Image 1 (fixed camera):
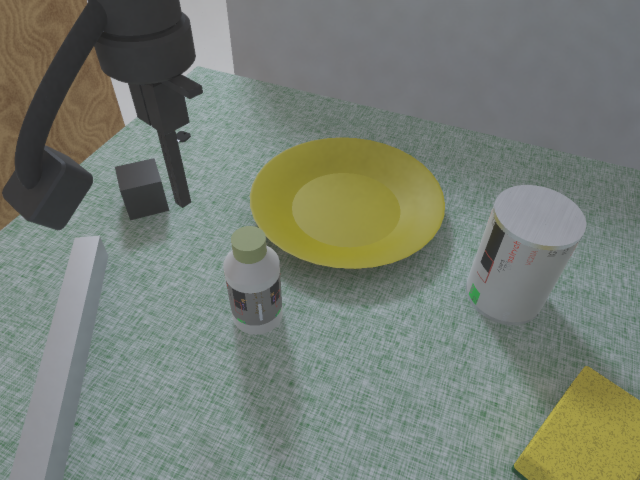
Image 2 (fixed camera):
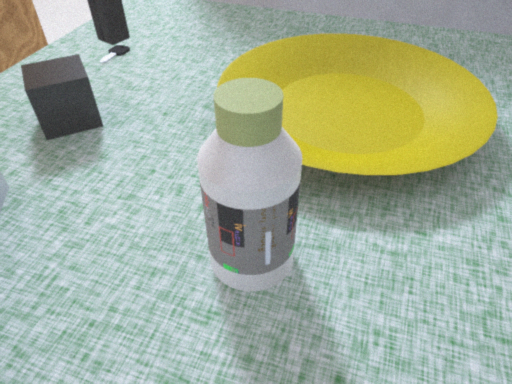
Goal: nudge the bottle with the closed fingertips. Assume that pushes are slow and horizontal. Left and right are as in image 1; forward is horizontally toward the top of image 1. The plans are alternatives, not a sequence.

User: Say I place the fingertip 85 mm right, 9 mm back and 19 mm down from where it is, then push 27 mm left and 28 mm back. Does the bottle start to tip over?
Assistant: Yes

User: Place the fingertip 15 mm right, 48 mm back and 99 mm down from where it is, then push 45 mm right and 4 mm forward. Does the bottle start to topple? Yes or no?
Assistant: No

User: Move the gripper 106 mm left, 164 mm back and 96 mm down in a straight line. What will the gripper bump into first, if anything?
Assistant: The solid steel bar

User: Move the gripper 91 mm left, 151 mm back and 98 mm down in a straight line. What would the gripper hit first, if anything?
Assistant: The solid steel bar
